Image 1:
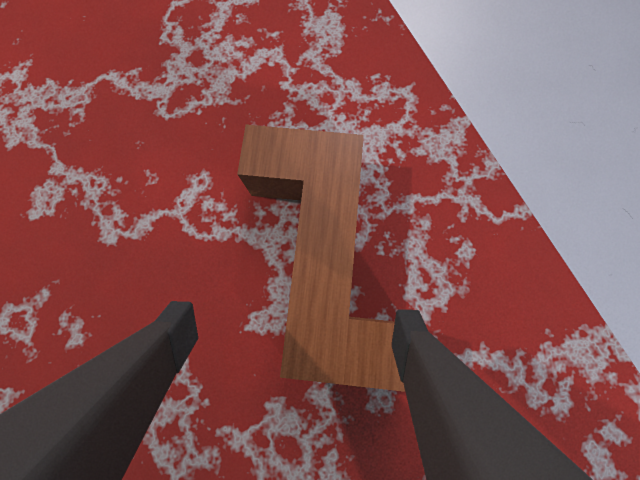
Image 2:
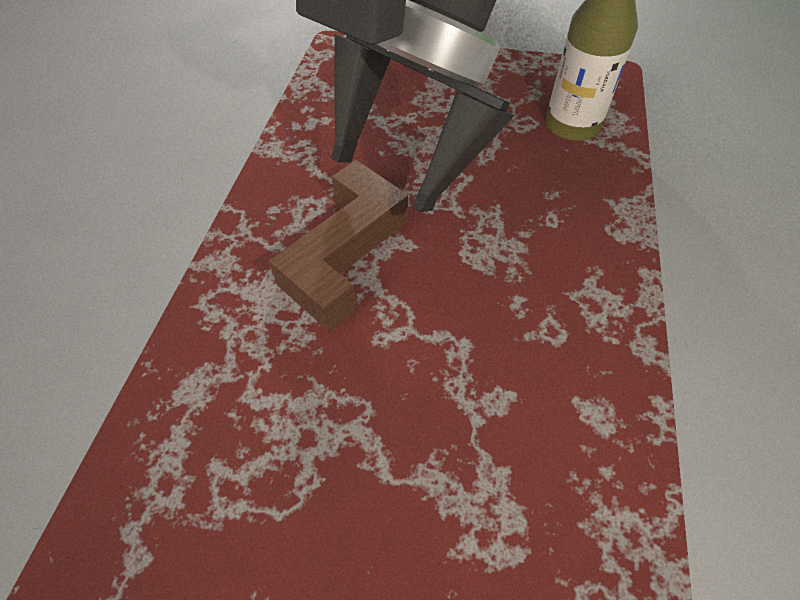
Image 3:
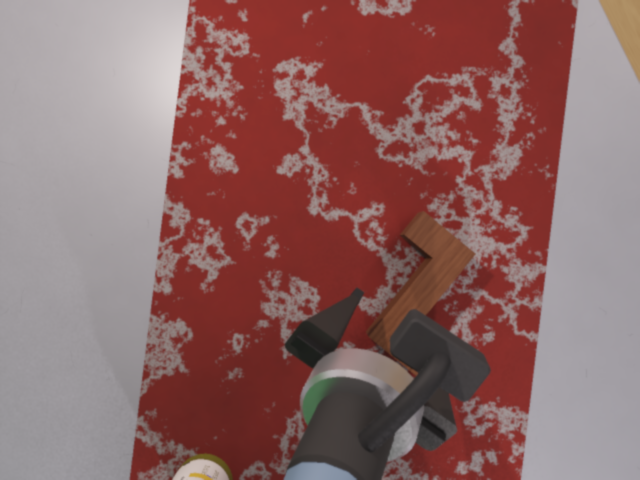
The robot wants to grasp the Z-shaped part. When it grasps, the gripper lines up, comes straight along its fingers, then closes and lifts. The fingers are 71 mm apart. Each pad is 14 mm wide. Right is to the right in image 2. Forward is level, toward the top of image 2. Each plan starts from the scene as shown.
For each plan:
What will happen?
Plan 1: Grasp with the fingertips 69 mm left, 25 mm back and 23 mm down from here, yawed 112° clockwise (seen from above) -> A finger hits the Z-shaped part on the way in.
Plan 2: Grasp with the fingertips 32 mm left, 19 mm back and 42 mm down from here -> It's held firmly, and lifts cleanly.
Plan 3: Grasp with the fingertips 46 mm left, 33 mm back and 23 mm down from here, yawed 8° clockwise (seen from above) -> It's held firmly, and lifts cleanly.
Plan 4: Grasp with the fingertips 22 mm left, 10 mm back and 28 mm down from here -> It's held firmly, and lifts cleanly.
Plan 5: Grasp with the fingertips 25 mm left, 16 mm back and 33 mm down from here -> It's held firmly, and lifts cleanly.
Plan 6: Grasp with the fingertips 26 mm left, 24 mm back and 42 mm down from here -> It's held firmly, and lifts cleanly.
